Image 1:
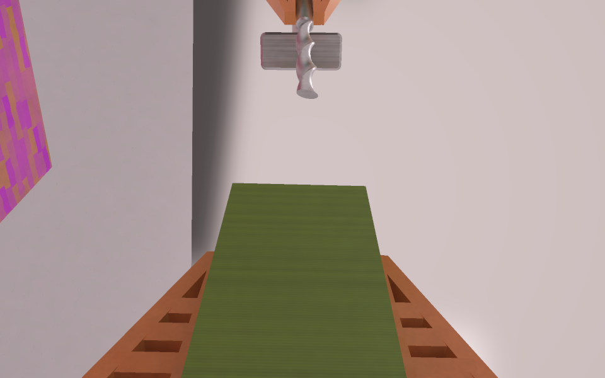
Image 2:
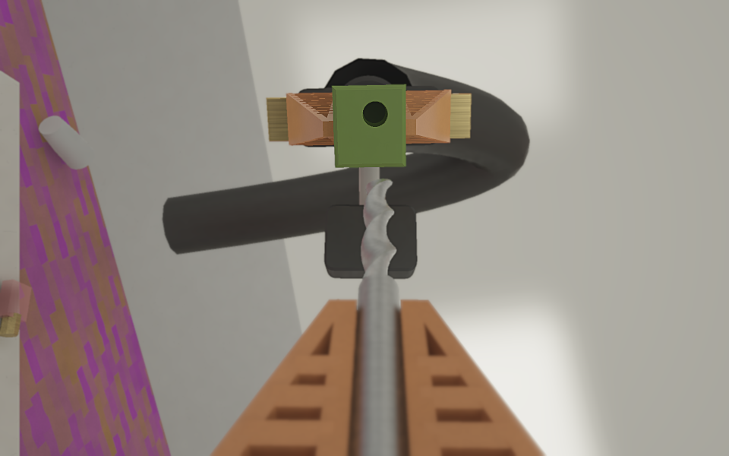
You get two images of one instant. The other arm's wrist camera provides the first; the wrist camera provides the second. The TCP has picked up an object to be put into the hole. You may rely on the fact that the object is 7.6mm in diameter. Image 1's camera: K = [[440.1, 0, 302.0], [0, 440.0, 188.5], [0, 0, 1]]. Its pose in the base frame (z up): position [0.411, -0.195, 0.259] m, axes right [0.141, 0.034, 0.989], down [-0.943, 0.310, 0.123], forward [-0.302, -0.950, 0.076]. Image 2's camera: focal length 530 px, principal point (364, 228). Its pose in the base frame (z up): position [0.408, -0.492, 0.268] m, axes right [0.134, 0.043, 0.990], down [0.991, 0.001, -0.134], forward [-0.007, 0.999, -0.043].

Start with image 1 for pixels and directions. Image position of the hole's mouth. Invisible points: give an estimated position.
(306, 253)
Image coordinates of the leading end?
(307, 94)
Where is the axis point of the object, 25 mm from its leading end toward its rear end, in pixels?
(305, 57)
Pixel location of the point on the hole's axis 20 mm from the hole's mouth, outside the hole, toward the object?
(306, 205)
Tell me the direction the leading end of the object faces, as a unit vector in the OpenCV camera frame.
[0.01, 0.71, -0.71]
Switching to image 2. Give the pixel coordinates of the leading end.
(378, 185)
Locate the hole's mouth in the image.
(375, 114)
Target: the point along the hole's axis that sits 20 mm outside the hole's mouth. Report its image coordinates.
(375, 116)
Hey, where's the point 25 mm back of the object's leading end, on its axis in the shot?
(378, 225)
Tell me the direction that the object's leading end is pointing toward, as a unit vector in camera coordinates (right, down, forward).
[0.02, -0.45, 0.89]
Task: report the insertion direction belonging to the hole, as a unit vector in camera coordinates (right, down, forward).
[0.00, -0.25, 0.97]
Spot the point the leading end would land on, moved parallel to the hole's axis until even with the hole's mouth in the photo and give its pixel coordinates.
(375, 156)
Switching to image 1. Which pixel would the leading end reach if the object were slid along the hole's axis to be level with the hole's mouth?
(308, 197)
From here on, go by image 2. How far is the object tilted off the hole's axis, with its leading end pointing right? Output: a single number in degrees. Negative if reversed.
1
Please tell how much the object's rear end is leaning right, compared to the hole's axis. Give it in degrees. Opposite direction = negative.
-1
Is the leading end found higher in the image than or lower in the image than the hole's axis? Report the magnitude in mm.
16.2 mm lower
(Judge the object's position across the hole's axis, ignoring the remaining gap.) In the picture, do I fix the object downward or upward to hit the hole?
Fix it upward in the picture.
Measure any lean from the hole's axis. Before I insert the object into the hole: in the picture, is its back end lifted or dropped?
Dropped
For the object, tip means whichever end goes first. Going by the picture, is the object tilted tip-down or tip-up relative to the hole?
tip-up
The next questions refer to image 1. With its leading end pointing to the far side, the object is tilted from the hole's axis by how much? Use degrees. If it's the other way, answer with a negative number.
12
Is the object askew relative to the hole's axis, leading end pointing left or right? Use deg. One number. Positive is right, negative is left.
1
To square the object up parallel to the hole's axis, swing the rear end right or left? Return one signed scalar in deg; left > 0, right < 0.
-1
